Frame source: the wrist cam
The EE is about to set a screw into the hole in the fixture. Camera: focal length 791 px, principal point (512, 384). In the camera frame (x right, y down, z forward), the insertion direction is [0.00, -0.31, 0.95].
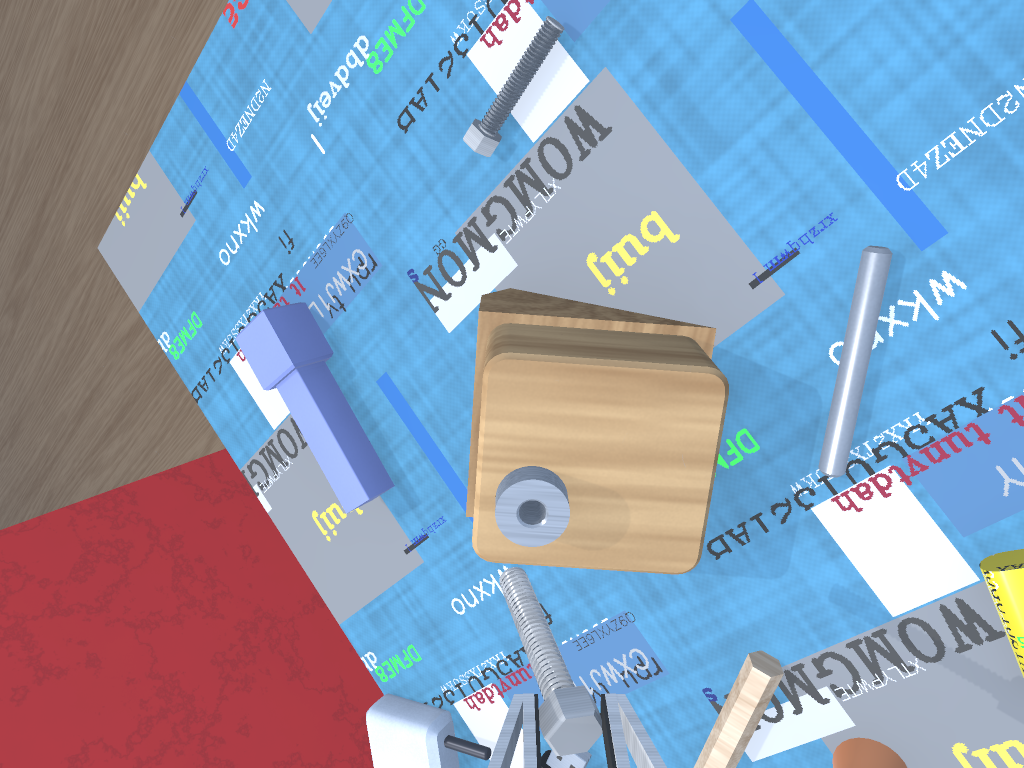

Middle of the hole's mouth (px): (532, 513)
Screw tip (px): (512, 577)
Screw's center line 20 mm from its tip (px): (540, 646)
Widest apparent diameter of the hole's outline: 27 px
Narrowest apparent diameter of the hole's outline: 24 px
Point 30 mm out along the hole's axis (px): (536, 584)
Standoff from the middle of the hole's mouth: 25 mm
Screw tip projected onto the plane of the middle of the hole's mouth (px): (512, 519)
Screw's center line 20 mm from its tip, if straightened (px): (512, 637)
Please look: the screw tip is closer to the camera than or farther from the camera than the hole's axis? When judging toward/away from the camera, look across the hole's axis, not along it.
Farther
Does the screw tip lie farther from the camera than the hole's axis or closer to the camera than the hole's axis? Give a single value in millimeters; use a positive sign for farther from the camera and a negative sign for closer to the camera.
1
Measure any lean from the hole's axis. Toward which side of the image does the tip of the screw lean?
Left
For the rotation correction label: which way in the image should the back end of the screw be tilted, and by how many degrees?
Left, 14.5°
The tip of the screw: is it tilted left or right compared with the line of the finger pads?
Left
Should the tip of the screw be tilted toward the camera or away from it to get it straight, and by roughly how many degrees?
Away from the camera, 7.7°
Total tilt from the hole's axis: 16.4 degrees
